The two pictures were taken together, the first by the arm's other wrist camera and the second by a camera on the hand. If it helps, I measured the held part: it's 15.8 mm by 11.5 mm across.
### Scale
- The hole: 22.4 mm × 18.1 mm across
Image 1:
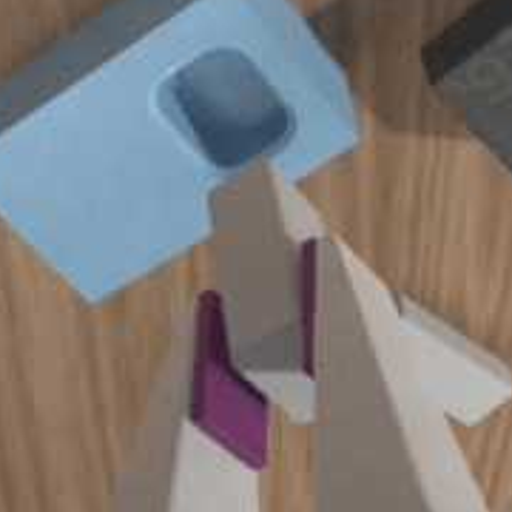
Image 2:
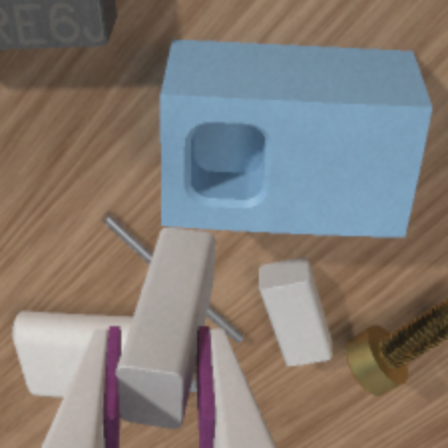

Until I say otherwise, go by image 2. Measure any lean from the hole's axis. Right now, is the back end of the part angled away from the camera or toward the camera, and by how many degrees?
Toward the camera, 2 degrees

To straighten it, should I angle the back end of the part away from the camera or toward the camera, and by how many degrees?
Away from the camera, 2 degrees

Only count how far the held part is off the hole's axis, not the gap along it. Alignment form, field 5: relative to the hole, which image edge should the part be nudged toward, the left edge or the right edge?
Right edge

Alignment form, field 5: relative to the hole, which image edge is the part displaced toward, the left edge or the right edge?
Left edge
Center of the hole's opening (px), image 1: [222, 114]
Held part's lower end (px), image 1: [264, 207]
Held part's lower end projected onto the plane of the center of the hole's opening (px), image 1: [257, 98]
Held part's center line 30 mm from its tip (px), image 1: [292, 331]
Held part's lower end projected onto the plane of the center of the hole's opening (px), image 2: [199, 161]

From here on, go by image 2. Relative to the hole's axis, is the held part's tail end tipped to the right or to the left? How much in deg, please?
Left, 5°

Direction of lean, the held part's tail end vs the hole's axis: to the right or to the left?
Left
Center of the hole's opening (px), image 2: [227, 166]

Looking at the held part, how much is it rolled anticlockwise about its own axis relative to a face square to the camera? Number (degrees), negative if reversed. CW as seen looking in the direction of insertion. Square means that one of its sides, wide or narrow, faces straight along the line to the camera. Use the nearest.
10

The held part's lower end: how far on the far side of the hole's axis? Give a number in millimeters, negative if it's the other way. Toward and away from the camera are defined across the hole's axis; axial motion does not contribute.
-0.8
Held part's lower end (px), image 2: [187, 258]
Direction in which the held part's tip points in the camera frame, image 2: [0.19, -0.42, 0.88]
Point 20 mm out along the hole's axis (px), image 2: [223, 219]

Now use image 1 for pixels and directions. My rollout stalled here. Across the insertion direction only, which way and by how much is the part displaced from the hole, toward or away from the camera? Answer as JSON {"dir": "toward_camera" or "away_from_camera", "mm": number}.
{"dir": "toward_camera", "mm": 3.1}

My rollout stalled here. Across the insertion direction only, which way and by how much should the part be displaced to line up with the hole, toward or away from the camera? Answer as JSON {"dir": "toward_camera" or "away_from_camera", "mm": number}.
{"dir": "away_from_camera", "mm": 3.1}

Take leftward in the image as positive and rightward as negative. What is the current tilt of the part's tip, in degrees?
5°

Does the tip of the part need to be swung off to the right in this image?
Yes.
